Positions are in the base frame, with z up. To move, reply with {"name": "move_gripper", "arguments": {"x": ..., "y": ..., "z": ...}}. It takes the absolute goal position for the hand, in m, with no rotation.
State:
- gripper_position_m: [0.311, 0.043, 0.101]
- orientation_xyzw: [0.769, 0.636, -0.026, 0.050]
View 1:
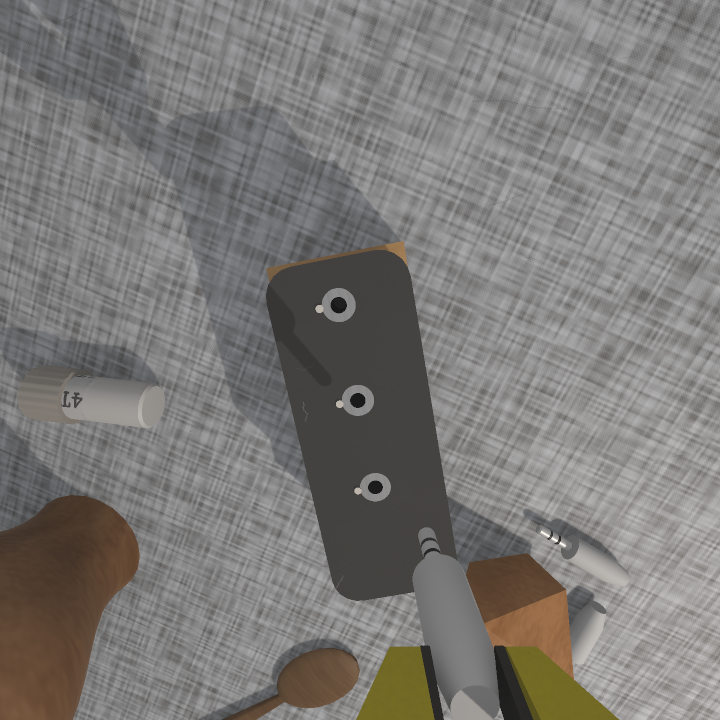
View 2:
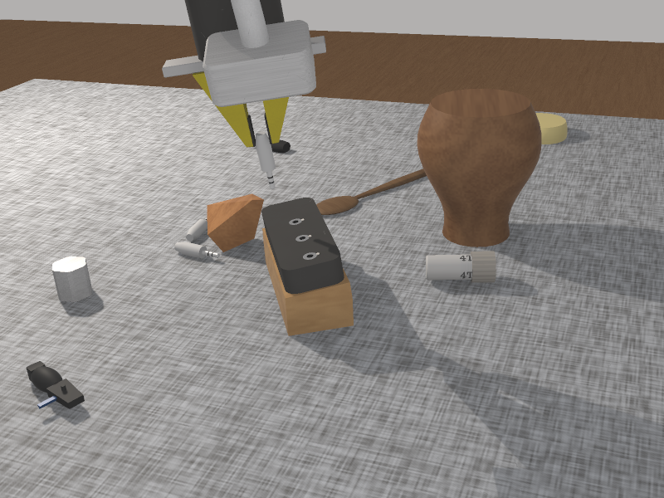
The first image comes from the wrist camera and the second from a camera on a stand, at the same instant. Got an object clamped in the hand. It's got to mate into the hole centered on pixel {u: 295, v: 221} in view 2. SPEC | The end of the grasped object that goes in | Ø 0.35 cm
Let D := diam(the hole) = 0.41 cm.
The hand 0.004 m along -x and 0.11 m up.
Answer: {"name": "move_gripper", "arguments": {"x": 0.307, "y": 0.043, "z": 0.211}}
